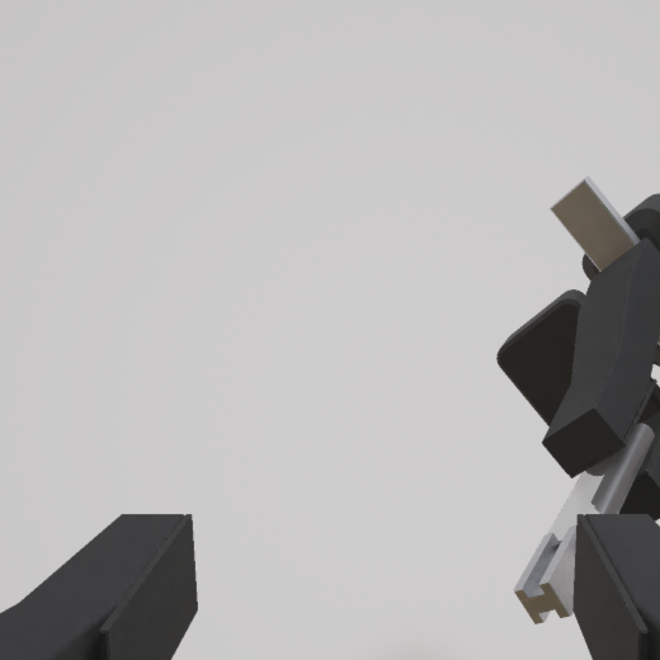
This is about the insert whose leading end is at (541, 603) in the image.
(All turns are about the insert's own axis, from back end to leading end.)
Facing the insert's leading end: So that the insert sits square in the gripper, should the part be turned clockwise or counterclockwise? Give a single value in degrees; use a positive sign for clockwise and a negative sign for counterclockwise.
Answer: -9.6
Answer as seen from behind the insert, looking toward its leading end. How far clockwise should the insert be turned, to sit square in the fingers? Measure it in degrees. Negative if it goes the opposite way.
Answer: 9.6
